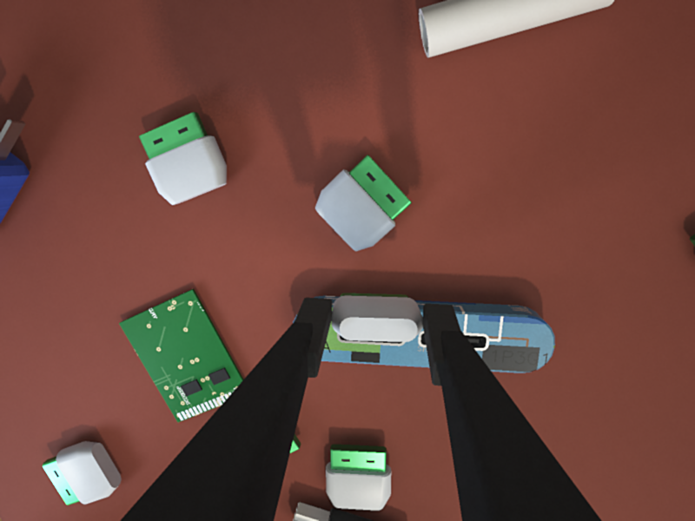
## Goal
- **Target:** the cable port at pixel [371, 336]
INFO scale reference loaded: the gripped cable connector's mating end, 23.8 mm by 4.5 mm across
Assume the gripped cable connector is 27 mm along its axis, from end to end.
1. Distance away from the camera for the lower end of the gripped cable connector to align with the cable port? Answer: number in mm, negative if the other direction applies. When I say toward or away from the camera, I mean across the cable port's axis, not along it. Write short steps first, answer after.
Leading end at (374, 299), cable port at (371, 336)
Gap along the axis ≈ 8.1 mm
Pushed straight in, it lands at (374, 292)
Its miss has a component of 43.3 px toward the camera
Scale that way ≈ 2.52 px/mm
Offset = 43.3 / 2.52 = 17.2 mm
So: 17.2
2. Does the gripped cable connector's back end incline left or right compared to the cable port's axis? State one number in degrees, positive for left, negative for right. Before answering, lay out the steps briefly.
Leading end at (374, 299)
20 mm back along its center line: (377, 320)
If it were straight, that would be at (372, 320)
The difference has a component of 4.4 px right
At about 3.26 px/mm, that's 4.4 / 3.26 = 1.3 mm
Its back end leans asin(1.3 / 20) = 4° that way, so its leading end points left
So: -4
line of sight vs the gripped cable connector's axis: 19°
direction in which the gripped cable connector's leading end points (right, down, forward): [0.01, -0.23, 0.97]
